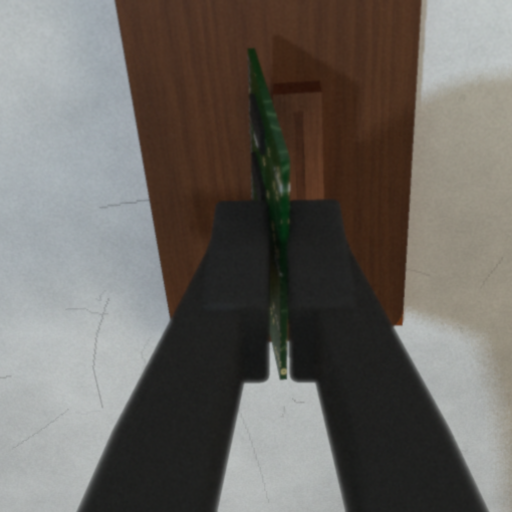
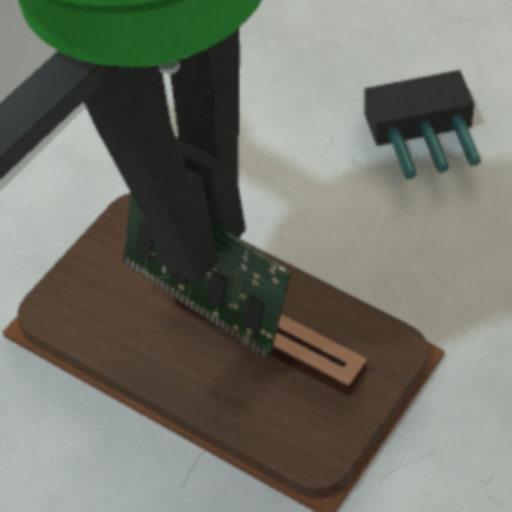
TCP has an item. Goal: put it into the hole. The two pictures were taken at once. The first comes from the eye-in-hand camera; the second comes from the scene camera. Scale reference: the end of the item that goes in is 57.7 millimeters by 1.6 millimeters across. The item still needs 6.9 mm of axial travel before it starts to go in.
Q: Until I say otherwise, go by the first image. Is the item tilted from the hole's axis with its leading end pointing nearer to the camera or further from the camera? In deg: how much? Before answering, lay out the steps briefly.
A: If it were straight, the item would be seen about 28° from end-on
It's seen about 35° from end-on
Its rear end leans 35 - 28 = 7° further from the camera, so its leading end points nearer to the camera
Answer: Nearer, 7 degrees
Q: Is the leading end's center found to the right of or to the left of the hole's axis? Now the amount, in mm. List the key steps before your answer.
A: Leading end at (253, 163), hole at (302, 218)
Gap along the axis ≈ 6.9 mm
Pushed straight in, it lands at (254, 150)
Its miss has a component of 46.3 px to the left
Scale that way ≈ 4.02 px/mm
Offset = 46.3 / 4.02 = 11.5 mm
Answer: Left, 11.5 mm
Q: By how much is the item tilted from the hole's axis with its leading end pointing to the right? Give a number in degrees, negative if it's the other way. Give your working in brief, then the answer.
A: Leading end at (253, 163)
30 mm back along its center line: (274, 245)
If it were straight, that would be at (251, 232)
The difference has a component of 22.5 px to the right
At about 4.91 px/mm, that's 22.5 / 4.91 = 4.6 mm
Its rear end leans asin(4.6 / 30) = 9° that way, so its leading end points to the left
Answer: -9
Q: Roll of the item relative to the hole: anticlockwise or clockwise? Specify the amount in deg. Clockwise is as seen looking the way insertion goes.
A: Clockwise, 2 degrees
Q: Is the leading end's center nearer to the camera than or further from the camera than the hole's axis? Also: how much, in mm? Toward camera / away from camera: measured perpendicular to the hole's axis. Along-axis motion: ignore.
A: Nearer, 19.6 mm
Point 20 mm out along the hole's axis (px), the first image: (305, 262)
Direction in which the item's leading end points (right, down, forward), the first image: [-0.15, -0.66, 0.73]
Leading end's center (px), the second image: (195, 309)
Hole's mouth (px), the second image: (268, 325)
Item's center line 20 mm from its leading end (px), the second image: (202, 269)
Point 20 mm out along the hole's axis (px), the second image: (265, 288)
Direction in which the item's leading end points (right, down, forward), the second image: [-0.19, 0.61, 0.77]
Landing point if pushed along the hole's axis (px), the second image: (197, 321)
